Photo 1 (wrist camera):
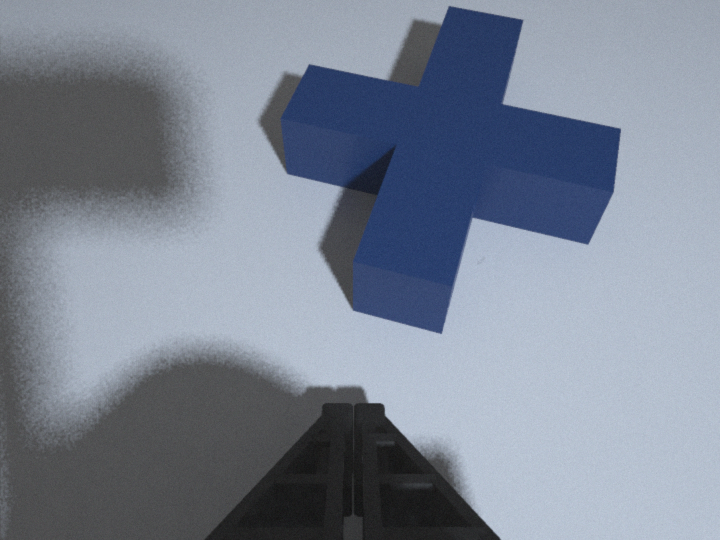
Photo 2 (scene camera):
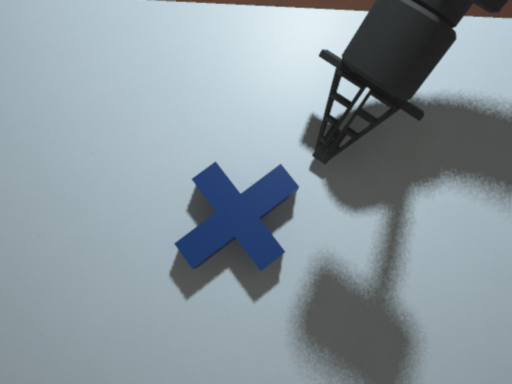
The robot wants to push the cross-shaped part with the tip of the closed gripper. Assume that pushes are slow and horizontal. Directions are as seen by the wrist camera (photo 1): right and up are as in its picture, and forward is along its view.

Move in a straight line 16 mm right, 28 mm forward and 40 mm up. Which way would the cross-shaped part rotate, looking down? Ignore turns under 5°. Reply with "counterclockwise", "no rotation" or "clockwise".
no rotation

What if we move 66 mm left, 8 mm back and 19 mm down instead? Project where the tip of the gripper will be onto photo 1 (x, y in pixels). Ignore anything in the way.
(51, 513)

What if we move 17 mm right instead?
(425, 414)

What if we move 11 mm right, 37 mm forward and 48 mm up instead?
(391, 218)

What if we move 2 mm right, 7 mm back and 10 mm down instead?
(363, 469)

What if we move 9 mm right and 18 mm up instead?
(392, 337)

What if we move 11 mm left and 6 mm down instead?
(306, 442)
